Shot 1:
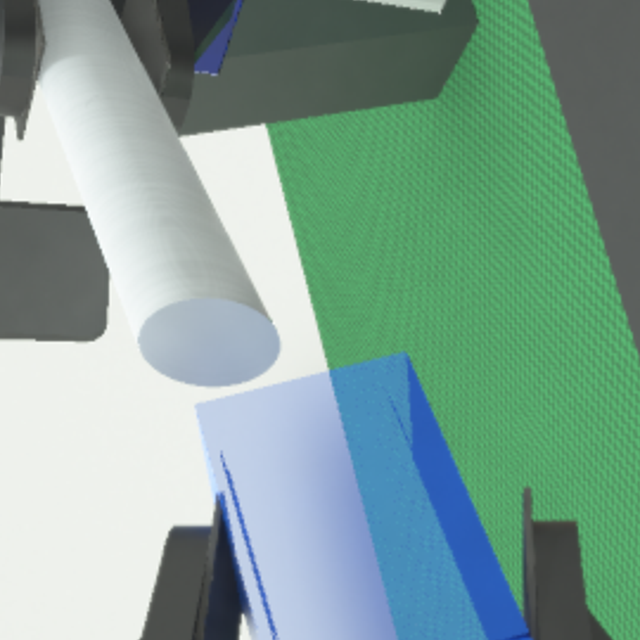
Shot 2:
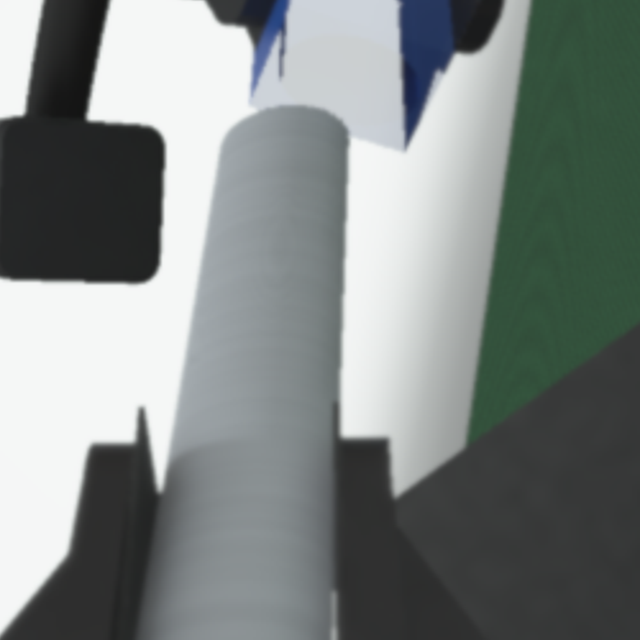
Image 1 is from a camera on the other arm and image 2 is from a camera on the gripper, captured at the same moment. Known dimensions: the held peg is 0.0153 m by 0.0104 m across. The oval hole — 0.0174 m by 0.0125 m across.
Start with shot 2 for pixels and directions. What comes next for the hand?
Swing the held peg's back end 7 deg away from the viewer, pivoting on its tip. Turn it 34 deg clockwise, as seen from its back end. Shift the held peg 7.5 mm to the right and 1.0 mm toward the viewer. Then slide it straight in.
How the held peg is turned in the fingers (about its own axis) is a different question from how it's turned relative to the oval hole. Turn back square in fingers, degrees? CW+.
+12°
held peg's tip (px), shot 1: [210, 343]
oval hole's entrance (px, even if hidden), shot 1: [308, 433]
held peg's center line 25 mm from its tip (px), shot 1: [155, 217]
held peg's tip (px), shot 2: [284, 145]
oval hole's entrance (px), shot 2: [349, 81]
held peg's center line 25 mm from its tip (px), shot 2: [271, 266]
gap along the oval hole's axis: 11.7 mm
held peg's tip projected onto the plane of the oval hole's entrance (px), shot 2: [286, 87]
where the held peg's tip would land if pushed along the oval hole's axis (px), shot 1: [236, 426]
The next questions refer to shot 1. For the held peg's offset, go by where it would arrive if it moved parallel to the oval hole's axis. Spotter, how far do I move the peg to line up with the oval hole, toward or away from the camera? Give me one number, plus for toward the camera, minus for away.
-4.2 mm
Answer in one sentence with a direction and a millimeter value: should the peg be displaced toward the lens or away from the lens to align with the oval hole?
It should be displaced 4.2 mm away from the lens.
